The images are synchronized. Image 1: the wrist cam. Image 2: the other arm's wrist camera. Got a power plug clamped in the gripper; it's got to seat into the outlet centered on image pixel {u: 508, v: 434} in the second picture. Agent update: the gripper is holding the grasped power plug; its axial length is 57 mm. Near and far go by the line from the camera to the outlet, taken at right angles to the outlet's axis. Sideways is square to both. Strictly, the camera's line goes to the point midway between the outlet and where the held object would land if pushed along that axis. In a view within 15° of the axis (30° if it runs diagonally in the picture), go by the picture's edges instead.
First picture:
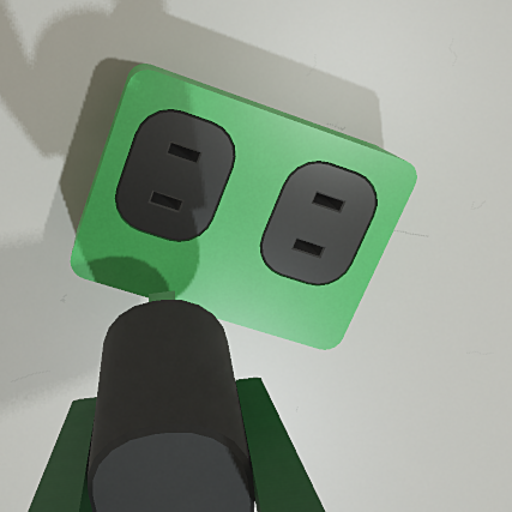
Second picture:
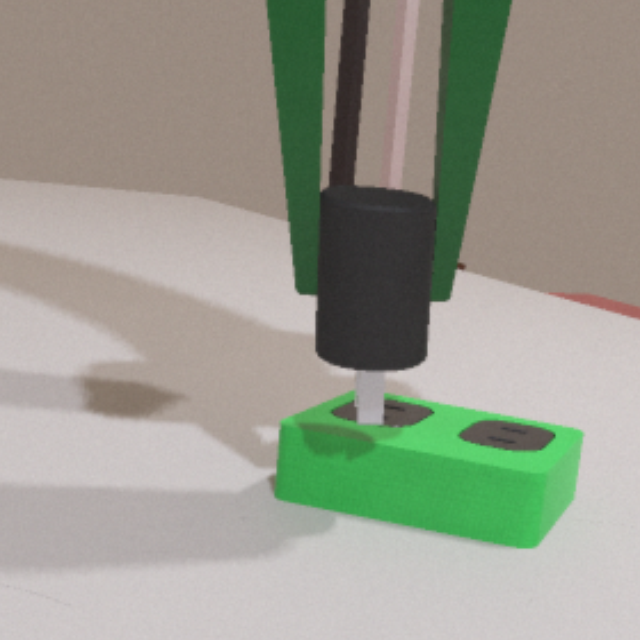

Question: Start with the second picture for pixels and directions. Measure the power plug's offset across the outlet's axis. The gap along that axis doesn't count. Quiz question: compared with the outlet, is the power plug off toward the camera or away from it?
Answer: Toward it
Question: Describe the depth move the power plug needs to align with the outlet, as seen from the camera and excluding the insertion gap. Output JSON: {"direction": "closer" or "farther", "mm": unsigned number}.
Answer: {"direction": "farther", "mm": 21}
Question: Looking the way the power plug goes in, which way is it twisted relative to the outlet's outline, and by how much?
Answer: Counterclockwise, 28°
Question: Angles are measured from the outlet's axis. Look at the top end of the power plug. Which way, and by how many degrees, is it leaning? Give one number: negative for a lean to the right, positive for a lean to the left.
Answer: +2°
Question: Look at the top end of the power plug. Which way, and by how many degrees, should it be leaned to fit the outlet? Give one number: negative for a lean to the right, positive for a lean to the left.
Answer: -2°
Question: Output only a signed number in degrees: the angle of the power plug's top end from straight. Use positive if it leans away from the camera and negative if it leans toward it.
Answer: -6
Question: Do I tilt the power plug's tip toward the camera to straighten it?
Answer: Yes.
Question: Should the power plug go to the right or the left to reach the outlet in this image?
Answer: The right
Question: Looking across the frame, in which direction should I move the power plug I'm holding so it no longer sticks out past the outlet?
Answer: To the right.
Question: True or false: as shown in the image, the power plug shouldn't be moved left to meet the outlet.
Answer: True
